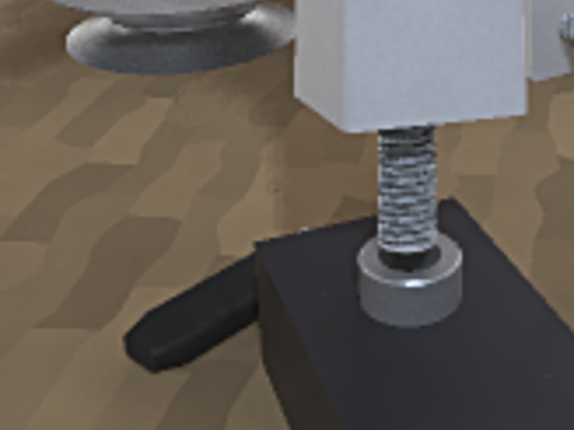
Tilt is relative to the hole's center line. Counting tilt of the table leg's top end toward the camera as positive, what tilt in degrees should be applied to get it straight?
12°
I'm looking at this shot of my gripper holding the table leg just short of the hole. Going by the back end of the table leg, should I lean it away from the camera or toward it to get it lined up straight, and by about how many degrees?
Toward the camera, 12°
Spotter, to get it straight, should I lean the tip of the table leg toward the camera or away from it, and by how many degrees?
Away from the camera, 12°
